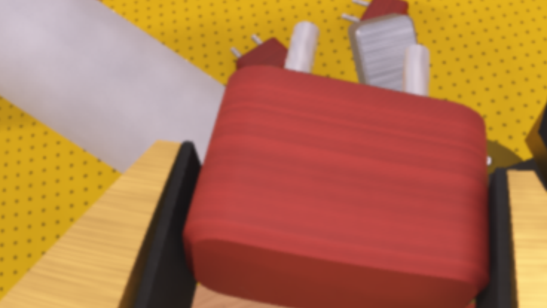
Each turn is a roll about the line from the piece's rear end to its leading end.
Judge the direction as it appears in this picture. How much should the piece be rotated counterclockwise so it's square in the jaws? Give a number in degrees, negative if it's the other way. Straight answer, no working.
10.8
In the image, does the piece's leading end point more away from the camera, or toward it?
Away
